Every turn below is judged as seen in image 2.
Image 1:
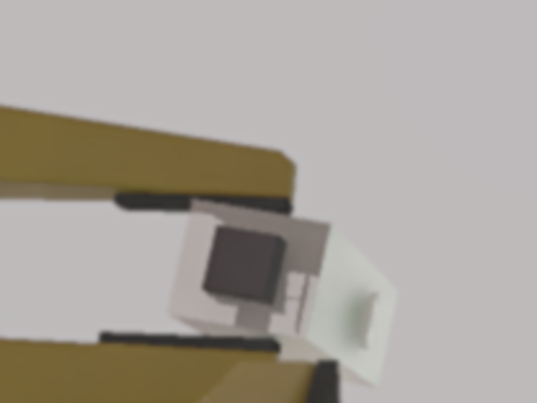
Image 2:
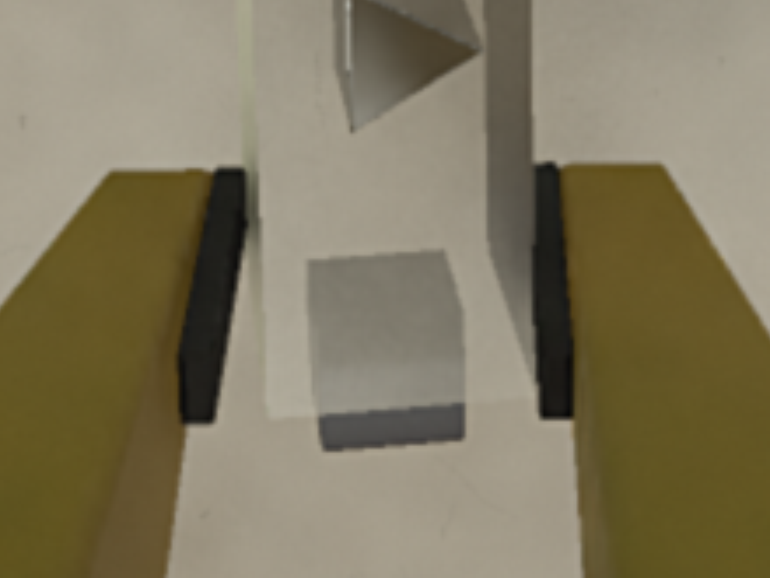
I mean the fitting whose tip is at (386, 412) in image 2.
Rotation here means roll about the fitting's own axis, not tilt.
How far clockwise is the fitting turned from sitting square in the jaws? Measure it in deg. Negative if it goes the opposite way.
-8
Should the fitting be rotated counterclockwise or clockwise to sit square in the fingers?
clockwise
